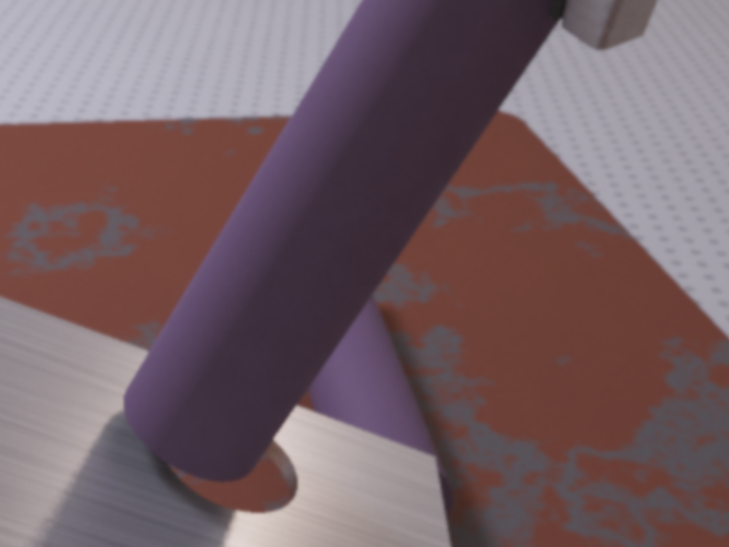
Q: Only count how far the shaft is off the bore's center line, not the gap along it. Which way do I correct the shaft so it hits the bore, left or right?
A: right
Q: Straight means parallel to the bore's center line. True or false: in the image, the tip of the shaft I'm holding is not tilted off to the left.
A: False
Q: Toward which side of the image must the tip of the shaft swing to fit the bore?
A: Right
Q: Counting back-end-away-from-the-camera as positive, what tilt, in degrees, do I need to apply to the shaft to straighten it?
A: -2 degrees
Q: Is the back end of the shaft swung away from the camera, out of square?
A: Yes
